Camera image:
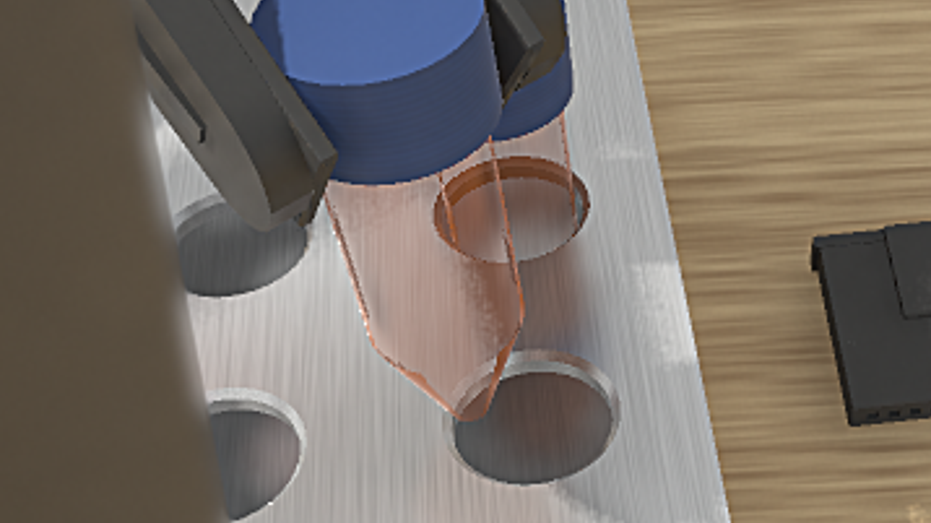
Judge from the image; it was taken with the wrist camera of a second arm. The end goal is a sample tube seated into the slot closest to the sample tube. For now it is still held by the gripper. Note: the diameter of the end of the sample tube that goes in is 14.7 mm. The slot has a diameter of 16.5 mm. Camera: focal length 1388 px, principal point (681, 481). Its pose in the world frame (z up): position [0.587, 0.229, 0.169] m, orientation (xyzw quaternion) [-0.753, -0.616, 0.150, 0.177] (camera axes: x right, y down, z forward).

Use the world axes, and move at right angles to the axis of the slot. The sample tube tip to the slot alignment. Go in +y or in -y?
+y
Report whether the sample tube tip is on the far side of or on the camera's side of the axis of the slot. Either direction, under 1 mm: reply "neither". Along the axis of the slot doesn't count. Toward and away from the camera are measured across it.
Far side
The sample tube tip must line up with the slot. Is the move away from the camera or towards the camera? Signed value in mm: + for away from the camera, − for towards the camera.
-1.8
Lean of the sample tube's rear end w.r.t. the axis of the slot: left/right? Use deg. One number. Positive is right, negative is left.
-1
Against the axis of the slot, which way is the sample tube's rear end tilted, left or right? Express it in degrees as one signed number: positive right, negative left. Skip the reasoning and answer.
-1
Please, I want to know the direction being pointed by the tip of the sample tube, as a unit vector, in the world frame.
[0.19, 0.00, -0.98]
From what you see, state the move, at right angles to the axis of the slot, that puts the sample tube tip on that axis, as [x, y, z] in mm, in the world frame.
[1.5, 6.0, 0.2]
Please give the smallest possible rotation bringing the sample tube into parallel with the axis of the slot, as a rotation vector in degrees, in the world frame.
[-1, 0, 0]
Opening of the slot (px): (531, 415)
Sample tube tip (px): (470, 407)
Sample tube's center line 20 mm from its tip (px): (432, 262)
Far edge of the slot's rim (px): (518, 357)
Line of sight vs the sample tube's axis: 42°
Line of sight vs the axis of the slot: 41°
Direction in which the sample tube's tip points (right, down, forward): [0.05, 0.61, 0.79]
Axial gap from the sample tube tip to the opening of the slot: 0.9 mm
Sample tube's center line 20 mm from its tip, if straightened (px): (435, 262)
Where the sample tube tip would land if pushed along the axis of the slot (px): (471, 413)
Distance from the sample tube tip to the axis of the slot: 6.2 mm
